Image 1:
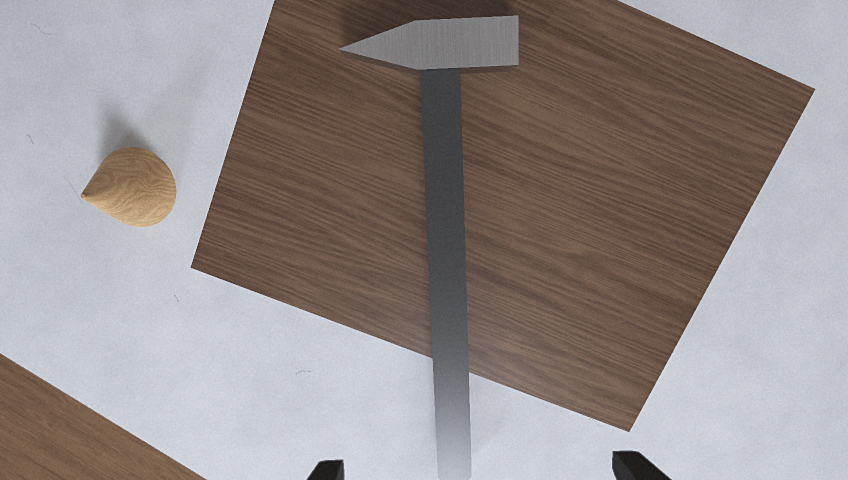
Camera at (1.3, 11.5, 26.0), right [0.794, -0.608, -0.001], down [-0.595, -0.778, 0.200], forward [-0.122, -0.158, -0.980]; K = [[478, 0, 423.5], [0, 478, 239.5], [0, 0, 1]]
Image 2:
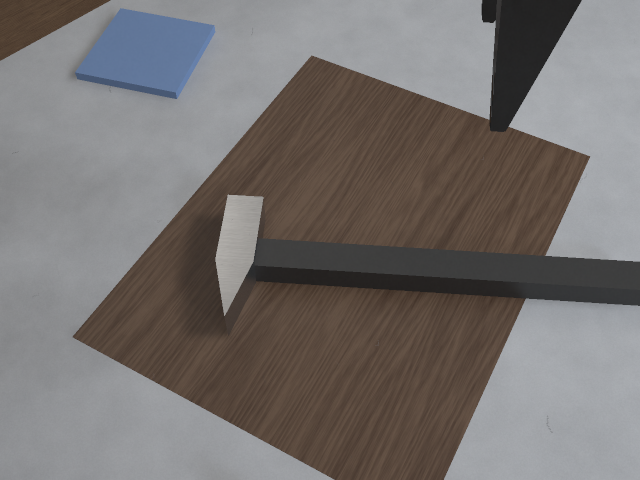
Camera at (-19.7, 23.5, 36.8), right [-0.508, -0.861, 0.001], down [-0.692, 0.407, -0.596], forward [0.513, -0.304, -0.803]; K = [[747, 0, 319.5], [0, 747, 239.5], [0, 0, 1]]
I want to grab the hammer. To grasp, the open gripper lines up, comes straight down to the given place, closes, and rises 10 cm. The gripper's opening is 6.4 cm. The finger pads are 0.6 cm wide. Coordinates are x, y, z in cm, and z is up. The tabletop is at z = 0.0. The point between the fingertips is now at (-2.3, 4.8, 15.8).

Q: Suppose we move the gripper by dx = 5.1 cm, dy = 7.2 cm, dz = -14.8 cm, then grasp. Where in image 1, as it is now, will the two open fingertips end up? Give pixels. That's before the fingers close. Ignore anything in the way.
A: (380, 119) and (506, 114)

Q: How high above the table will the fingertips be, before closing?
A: 1.1 cm

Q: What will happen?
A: It's held firmly, and lifts cleanly.

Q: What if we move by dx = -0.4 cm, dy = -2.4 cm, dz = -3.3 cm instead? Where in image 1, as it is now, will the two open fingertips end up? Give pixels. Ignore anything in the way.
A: (398, 457) and (601, 451)

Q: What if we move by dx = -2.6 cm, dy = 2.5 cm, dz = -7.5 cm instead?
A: (283, 331) and (446, 325)

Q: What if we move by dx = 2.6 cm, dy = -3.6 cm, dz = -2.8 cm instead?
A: (502, 444) and (715, 438)
